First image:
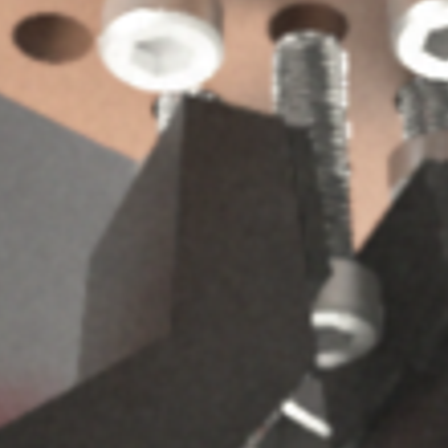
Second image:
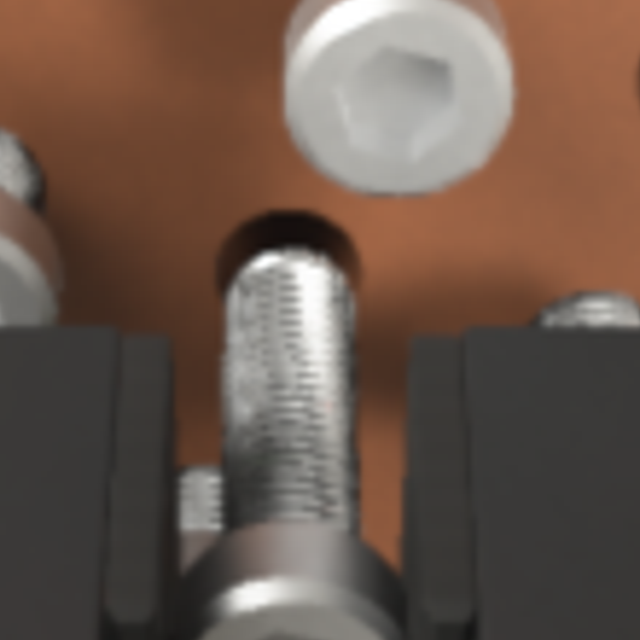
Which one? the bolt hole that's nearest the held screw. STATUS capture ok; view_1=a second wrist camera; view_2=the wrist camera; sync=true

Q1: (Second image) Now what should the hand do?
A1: It's lined up and straight, so slide it straight in.
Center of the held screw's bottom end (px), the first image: (307, 52)
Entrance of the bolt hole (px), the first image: (307, 28)
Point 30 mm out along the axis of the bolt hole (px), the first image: (320, 344)
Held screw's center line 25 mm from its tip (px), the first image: (318, 315)
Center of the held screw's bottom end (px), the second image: (290, 303)
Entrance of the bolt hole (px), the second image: (288, 273)
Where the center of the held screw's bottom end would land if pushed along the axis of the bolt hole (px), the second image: (290, 274)
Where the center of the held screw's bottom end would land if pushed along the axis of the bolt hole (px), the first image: (306, 28)
